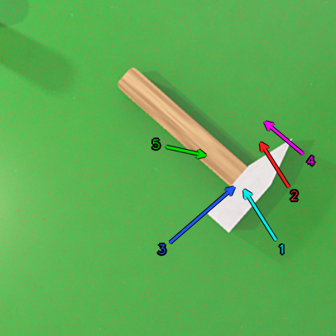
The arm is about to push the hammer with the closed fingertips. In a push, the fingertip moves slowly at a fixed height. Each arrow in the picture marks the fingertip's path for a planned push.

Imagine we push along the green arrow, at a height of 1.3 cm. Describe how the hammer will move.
It slides, and turns clockwise by about 15° (seen from above).
